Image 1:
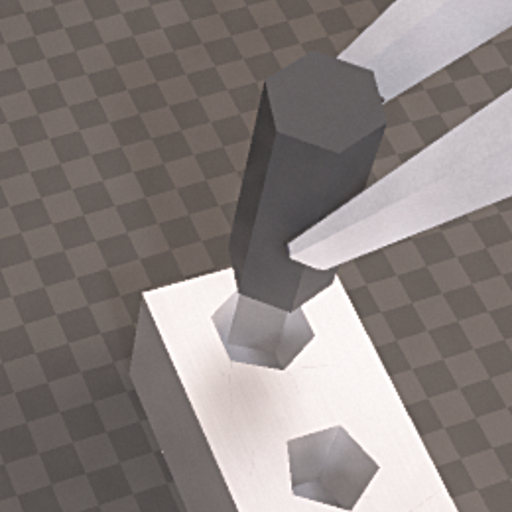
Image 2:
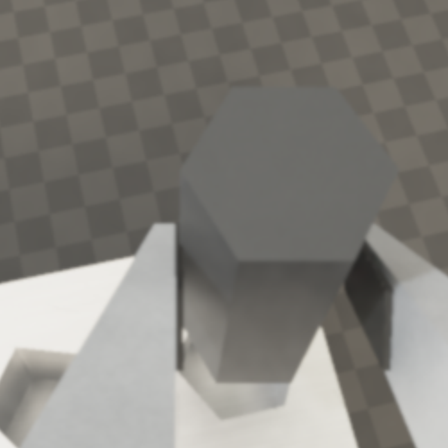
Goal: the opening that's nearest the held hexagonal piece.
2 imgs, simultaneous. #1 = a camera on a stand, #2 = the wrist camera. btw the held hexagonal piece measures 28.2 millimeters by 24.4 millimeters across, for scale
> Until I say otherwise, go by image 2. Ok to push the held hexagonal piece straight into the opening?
No. Twist the held hexagonal piece 12 degrees anticlockwise, as seen from its top. Then guide it straight in.

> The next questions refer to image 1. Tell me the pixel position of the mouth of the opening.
(262, 326)

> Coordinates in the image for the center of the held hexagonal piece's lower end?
(280, 265)

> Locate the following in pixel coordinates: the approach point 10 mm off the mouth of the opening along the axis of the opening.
(268, 307)

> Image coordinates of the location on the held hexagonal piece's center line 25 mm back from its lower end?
(295, 210)

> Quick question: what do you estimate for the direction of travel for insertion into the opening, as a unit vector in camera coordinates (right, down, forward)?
[-0.04, 0.51, 0.86]

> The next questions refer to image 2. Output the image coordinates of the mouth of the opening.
(238, 355)

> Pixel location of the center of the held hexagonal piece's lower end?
(250, 318)

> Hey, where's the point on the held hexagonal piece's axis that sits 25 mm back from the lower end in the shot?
(261, 277)

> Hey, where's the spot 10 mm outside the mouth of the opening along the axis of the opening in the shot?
(242, 345)

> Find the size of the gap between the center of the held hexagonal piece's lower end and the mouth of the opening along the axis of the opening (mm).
30.7 mm

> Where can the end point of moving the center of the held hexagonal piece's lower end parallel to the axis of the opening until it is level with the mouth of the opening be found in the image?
(238, 354)

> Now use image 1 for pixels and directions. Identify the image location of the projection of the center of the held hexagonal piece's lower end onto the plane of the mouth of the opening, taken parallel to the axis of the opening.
(262, 326)

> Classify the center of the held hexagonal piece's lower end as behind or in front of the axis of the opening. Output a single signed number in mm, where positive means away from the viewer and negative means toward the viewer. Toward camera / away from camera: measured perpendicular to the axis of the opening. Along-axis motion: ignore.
-0.1
